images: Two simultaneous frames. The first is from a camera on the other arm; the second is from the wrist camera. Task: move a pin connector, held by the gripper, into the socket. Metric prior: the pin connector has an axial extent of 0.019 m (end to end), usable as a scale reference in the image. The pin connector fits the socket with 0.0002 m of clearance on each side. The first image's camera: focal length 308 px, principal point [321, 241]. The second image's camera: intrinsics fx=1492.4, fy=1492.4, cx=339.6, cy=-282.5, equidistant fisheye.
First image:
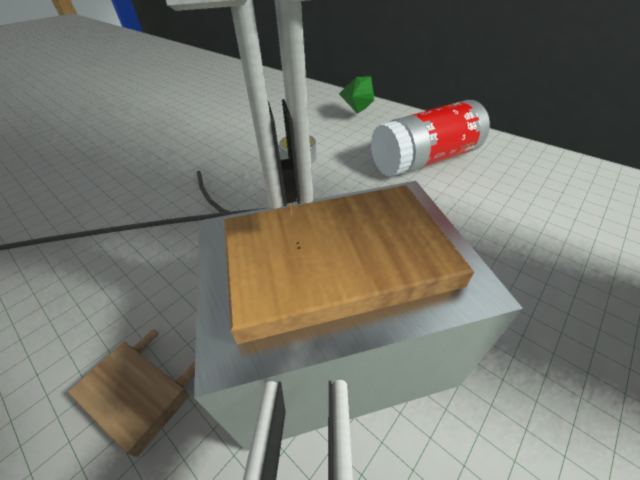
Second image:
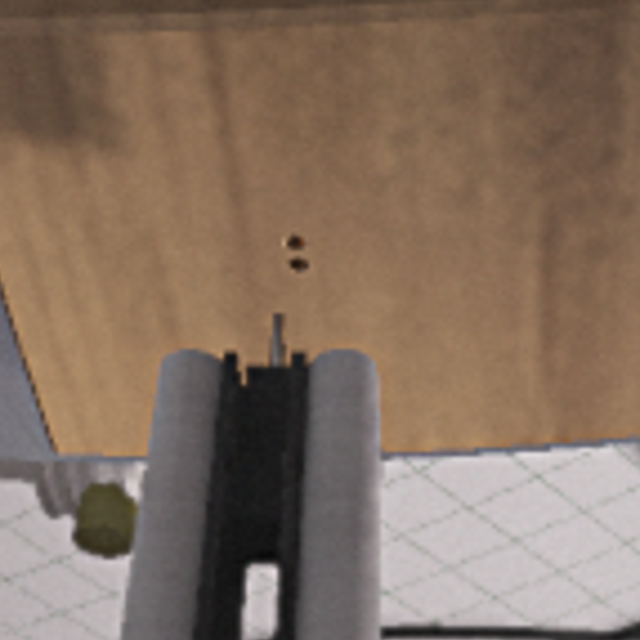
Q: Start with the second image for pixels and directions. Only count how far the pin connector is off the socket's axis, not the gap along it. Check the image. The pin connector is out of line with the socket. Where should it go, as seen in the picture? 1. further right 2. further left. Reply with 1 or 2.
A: 1

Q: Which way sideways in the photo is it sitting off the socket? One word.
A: left

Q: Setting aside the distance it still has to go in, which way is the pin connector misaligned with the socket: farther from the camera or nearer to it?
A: Nearer

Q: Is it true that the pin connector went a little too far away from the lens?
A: No
